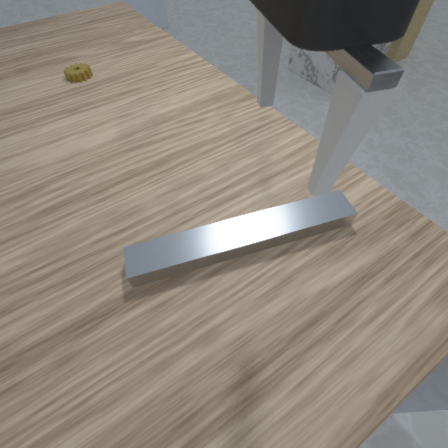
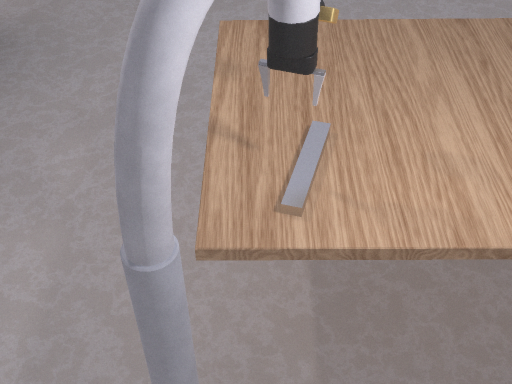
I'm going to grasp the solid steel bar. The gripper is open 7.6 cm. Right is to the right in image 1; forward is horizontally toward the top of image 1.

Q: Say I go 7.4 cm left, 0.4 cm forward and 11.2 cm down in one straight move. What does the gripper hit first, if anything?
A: Nothing
